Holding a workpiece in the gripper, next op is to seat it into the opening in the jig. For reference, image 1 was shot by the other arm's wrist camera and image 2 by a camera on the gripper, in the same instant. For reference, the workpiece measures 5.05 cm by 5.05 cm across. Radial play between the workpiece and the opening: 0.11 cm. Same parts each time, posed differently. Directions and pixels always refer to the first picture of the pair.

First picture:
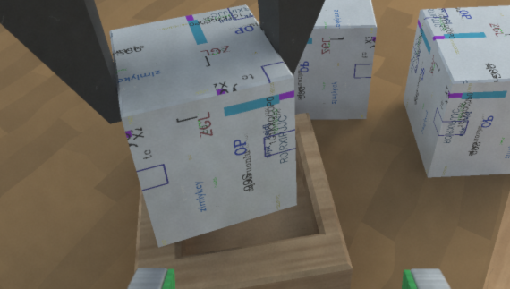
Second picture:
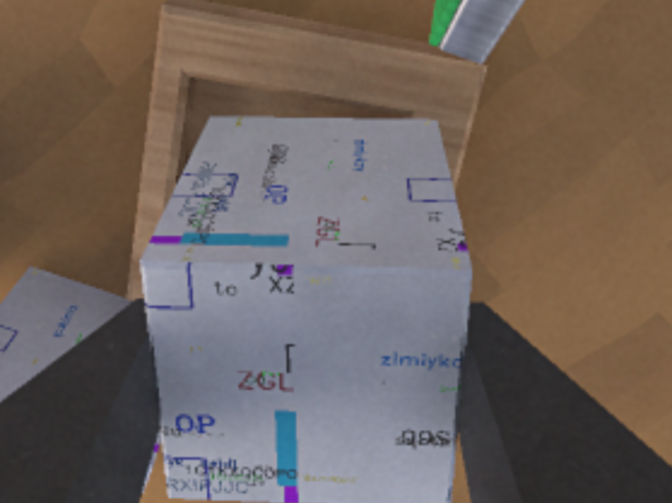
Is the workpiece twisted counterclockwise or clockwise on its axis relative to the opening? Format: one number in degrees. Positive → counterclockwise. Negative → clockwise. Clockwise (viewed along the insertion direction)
+11
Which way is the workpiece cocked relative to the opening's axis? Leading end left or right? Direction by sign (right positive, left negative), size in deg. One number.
-1
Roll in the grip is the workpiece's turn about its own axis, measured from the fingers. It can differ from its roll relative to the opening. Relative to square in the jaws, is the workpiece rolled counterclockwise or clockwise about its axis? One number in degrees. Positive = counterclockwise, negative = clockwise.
0
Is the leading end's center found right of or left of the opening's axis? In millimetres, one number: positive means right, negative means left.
-11.2
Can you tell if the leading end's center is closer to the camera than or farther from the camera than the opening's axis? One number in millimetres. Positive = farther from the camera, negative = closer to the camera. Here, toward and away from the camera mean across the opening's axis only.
-1.9
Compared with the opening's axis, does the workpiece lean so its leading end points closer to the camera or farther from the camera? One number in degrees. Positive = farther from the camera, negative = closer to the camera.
-6
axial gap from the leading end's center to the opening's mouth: 11.2 mm

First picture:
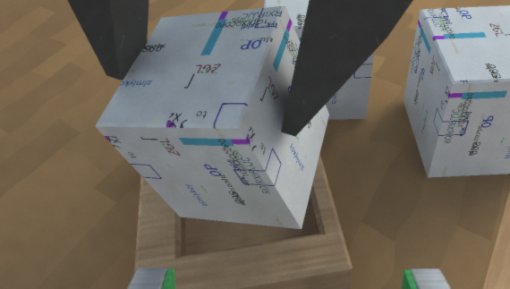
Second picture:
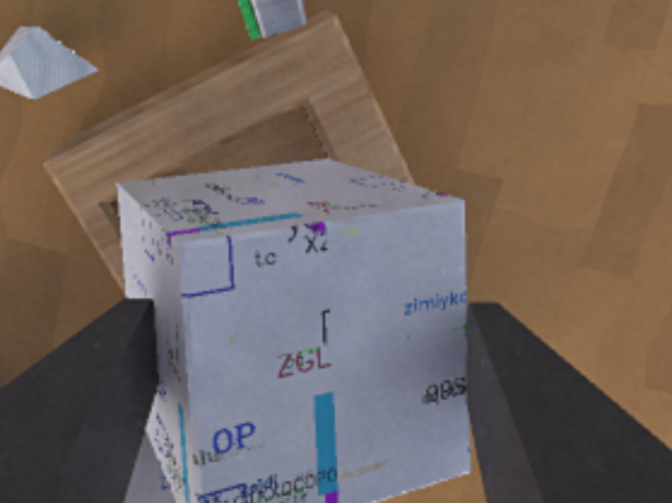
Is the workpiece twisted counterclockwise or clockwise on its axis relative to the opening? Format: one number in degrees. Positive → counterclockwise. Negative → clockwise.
-25
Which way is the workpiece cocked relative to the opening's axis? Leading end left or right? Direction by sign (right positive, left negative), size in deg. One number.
+17
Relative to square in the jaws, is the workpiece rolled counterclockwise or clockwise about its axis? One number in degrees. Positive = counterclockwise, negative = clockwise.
+3
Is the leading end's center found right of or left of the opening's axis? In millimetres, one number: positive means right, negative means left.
+6.4
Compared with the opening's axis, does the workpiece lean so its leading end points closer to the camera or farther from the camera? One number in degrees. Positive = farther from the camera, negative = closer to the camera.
+1
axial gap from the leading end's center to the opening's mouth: 12.3 mm

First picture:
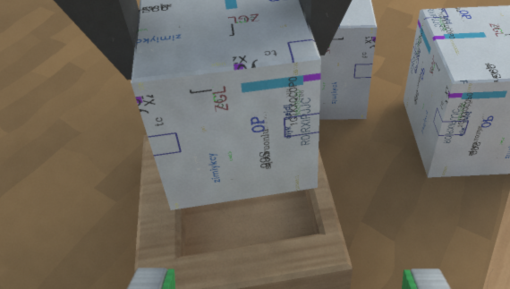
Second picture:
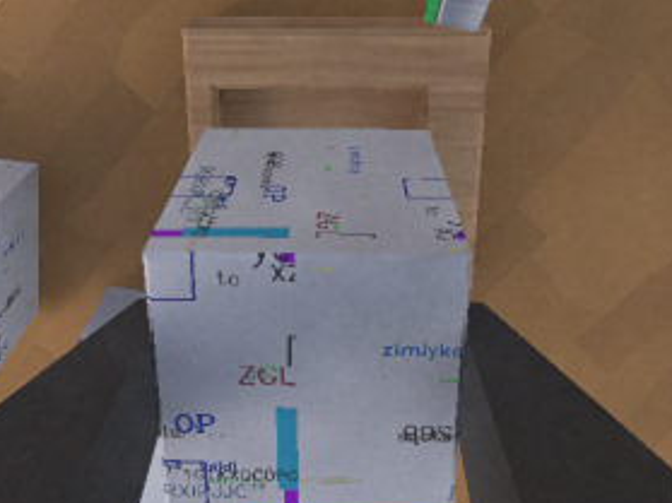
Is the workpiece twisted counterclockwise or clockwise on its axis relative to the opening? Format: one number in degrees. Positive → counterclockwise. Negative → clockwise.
0
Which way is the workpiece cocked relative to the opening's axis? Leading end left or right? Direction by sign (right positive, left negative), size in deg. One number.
0
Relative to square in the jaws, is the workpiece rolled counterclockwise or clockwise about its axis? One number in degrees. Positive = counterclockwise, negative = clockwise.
0
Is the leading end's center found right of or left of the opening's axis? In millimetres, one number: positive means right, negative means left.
0.0
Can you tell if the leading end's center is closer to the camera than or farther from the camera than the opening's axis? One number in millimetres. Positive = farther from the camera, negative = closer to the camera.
0.0
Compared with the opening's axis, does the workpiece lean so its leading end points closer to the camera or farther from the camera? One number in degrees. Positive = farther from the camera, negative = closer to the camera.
0
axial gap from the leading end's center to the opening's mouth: 25.4 mm
